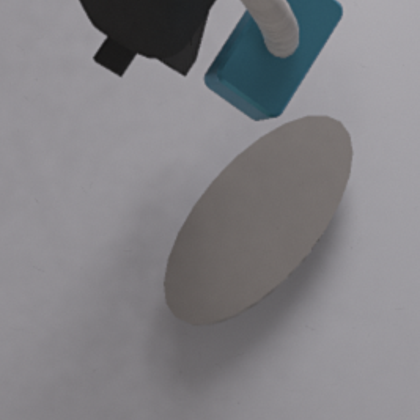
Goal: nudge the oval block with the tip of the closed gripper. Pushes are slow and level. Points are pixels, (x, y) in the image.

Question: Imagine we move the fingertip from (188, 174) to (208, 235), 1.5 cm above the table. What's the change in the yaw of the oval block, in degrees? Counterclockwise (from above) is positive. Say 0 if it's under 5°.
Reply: 19

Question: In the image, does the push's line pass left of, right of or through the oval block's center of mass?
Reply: Left of it

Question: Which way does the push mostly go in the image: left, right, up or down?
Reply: down
